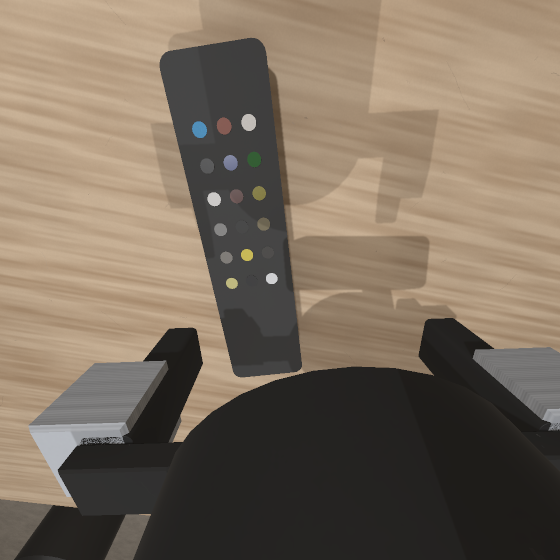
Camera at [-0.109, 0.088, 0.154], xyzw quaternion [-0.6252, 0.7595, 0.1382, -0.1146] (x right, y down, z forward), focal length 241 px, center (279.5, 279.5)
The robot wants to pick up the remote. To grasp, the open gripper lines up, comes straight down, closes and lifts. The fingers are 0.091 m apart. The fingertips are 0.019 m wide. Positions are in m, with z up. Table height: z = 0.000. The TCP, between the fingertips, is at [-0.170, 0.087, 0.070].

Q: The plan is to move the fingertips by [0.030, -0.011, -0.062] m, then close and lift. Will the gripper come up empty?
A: Yes.

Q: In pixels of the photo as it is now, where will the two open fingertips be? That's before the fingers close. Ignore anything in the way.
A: [232, 240] and [383, 234]
